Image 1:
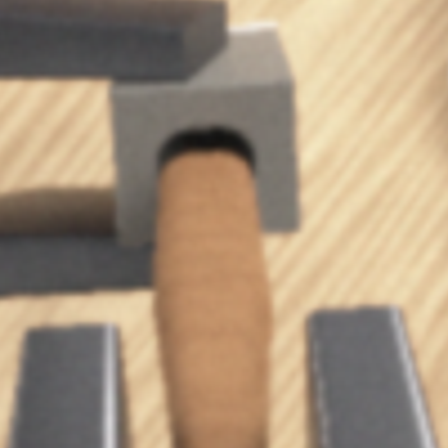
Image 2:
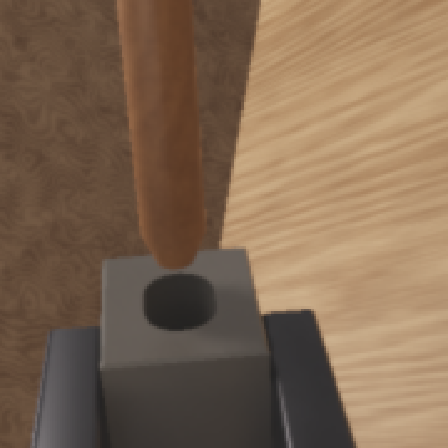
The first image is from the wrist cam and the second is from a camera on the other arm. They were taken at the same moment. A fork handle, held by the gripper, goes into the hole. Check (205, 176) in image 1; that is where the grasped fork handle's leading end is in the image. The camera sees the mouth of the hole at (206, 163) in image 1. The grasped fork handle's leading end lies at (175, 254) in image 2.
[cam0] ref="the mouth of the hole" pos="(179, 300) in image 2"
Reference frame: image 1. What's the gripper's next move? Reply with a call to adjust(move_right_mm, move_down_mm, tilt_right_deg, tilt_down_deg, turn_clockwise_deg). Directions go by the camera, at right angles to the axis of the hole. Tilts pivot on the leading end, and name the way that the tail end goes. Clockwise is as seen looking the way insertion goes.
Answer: adjust(0.2, 0.0, 0, 0, 0)
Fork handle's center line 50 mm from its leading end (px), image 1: (214, 336)
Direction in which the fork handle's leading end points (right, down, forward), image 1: [-0.05, -0.21, 0.98]
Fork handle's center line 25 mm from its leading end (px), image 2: (157, 32)
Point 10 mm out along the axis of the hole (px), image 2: (173, 224)
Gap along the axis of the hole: 6.3 mm
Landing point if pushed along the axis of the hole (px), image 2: (179, 301)
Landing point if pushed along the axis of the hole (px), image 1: (204, 162)
